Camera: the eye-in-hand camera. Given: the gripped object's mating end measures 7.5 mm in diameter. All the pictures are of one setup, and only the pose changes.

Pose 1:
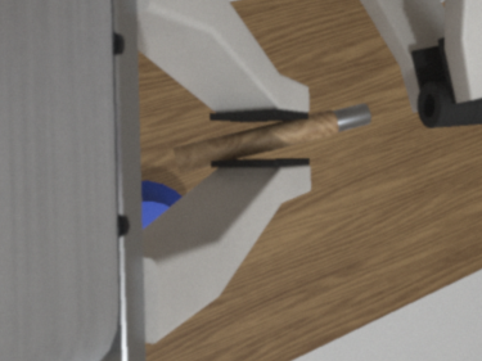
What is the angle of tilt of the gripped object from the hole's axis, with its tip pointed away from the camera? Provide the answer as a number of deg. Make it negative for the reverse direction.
-3
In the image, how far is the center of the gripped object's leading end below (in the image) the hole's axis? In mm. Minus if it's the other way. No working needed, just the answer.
1.4
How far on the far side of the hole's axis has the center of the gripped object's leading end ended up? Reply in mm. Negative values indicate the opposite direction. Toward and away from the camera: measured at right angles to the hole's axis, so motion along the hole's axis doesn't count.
-0.1
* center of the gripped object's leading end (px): (366,113)
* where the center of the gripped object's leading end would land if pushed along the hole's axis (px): (428,109)
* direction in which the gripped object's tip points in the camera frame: [0.96, -0.24, 0.16]

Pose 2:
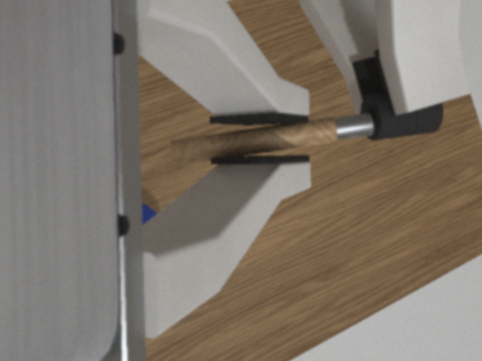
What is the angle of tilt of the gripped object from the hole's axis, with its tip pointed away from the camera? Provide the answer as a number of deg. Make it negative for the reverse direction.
-12
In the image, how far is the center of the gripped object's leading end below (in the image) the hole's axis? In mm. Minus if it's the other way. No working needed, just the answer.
2.1
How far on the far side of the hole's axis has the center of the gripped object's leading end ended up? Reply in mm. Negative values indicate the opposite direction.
-5.6
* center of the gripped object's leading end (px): (370,124)
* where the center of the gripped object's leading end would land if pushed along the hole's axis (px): (377,123)
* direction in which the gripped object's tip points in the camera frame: [0.99, -0.15, 0.05]

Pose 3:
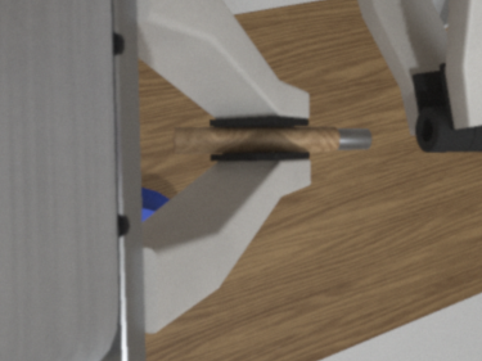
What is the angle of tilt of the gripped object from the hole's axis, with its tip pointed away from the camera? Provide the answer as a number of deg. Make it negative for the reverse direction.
0
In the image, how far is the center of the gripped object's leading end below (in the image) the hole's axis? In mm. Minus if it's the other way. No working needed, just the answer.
3.0
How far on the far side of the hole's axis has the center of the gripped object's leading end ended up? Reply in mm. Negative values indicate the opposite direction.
2.7
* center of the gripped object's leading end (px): (367,138)
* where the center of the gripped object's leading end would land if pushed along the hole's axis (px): (422,138)
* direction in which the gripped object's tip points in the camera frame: [0.97, -0.02, 0.24]

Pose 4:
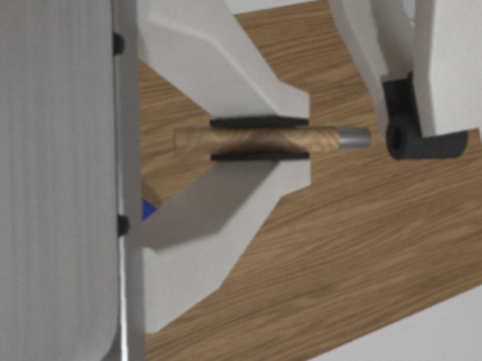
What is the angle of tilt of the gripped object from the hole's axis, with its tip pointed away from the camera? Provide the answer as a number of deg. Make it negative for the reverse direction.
0
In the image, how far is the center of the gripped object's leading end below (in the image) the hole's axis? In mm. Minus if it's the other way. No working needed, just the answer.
0.0
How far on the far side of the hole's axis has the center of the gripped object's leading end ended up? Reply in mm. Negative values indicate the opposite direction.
0.0
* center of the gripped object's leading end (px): (366,138)
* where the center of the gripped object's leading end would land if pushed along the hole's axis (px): (395,137)
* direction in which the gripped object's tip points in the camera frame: [0.96, -0.02, 0.26]
